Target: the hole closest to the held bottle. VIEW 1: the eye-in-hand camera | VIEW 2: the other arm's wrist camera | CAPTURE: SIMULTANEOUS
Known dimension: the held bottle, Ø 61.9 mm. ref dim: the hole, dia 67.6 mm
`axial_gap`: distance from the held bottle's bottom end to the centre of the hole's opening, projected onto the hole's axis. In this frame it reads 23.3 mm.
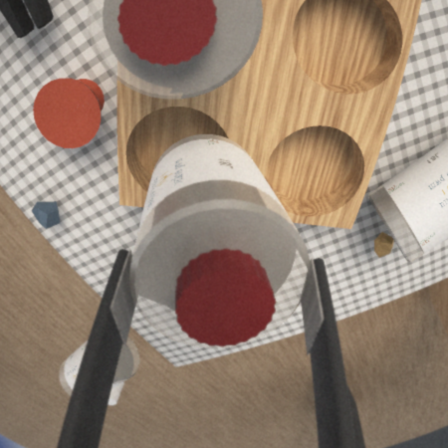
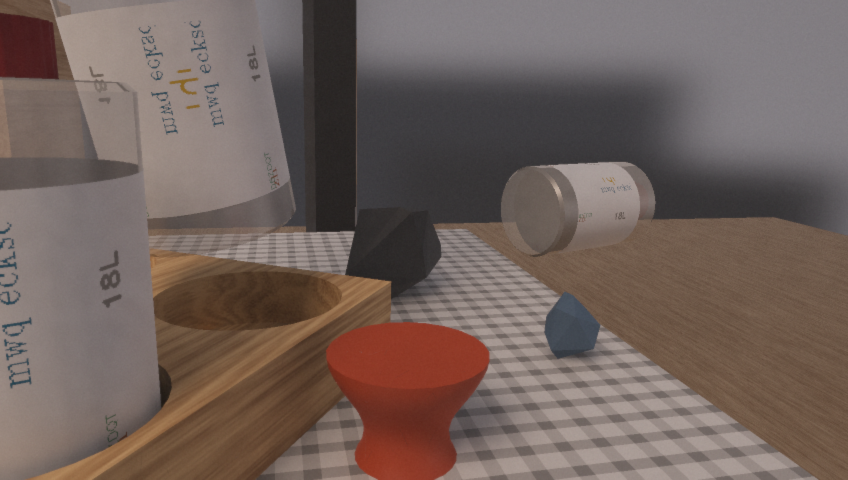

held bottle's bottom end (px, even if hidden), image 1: [204, 185]
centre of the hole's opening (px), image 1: [178, 157]
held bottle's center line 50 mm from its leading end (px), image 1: [211, 224]
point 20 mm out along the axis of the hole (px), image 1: [174, 172]
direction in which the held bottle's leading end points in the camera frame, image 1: [-0.09, -0.46, 0.88]
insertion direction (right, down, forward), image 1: [0.01, -0.60, 0.80]
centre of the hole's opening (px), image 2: [249, 296]
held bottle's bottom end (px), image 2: [214, 227]
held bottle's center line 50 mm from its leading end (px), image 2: [181, 92]
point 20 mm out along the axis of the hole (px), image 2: [247, 243]
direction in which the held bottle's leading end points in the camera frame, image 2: [0.11, 0.93, 0.35]
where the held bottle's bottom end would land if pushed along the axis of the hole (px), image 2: [217, 286]
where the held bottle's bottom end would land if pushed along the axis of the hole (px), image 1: [206, 167]

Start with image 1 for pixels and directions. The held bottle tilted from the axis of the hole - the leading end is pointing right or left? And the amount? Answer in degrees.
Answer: left, 4.2°

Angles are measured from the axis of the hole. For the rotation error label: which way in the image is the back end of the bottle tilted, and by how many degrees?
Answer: Right, 4.2°

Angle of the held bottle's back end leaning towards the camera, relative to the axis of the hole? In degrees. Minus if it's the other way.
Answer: 10.3

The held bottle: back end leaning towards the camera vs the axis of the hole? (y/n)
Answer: yes

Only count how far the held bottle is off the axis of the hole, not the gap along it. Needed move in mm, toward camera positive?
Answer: 4 mm

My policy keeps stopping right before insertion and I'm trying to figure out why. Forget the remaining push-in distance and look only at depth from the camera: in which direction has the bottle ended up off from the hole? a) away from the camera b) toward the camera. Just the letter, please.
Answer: a

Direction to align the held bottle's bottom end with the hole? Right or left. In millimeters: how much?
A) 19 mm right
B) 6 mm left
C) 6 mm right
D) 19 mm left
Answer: D

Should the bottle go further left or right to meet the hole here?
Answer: left

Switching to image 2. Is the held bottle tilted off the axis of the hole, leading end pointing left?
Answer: no

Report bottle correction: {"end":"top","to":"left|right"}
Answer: {"end":"top","to":"right"}
